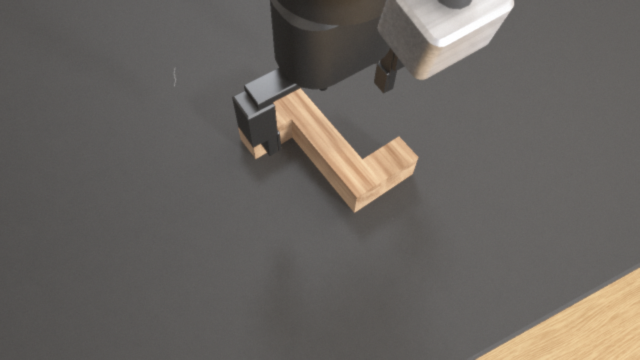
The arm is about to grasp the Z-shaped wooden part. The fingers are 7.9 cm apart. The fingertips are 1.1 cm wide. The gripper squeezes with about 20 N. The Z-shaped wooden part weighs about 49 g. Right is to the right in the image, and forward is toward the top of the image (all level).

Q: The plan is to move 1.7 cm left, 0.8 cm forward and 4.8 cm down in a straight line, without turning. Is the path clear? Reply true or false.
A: true
